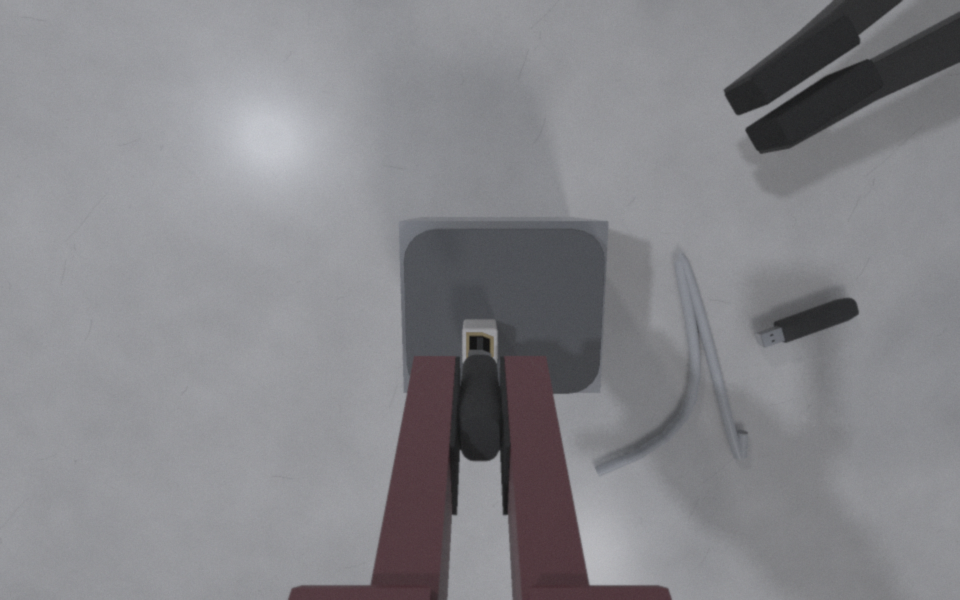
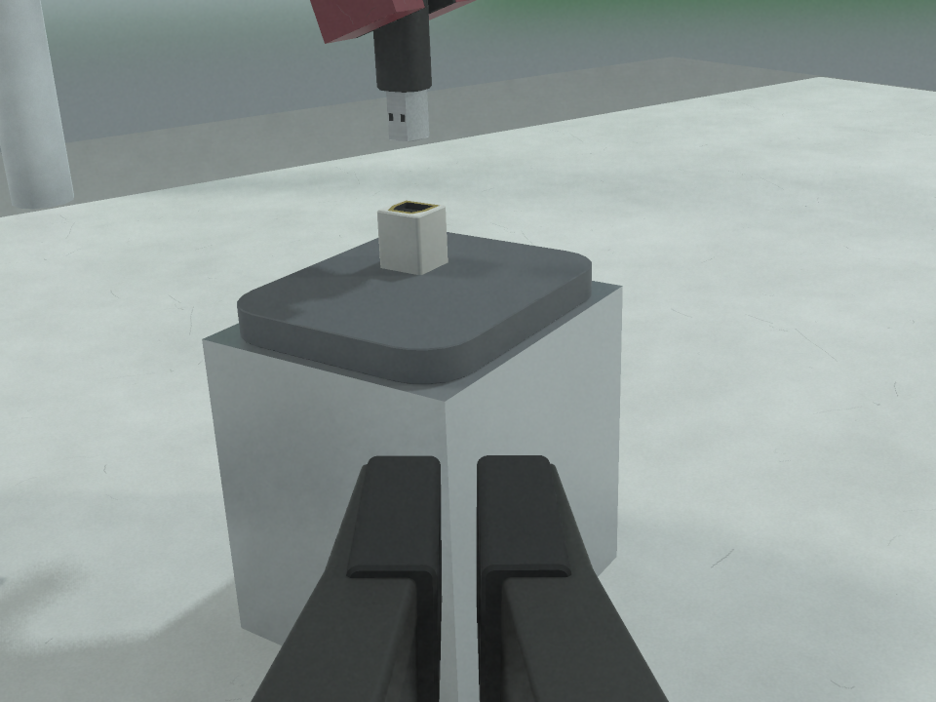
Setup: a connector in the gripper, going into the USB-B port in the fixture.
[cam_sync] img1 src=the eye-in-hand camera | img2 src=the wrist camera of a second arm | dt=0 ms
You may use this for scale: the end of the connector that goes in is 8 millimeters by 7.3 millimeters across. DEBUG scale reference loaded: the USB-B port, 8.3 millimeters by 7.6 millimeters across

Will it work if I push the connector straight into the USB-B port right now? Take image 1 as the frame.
Yes. It's lined up and straight, so push it straight in.
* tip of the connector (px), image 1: (479, 361)
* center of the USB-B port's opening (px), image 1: (479, 346)
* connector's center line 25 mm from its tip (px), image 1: (479, 390)
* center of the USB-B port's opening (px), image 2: (411, 207)
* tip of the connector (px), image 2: (407, 138)
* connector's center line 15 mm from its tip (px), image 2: (403, 75)
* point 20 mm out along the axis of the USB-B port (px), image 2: (406, 127)
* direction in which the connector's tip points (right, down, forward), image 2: [0.04, 0.92, 0.38]
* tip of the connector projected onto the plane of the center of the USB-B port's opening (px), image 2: (411, 207)
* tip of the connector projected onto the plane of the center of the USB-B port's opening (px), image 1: (479, 346)
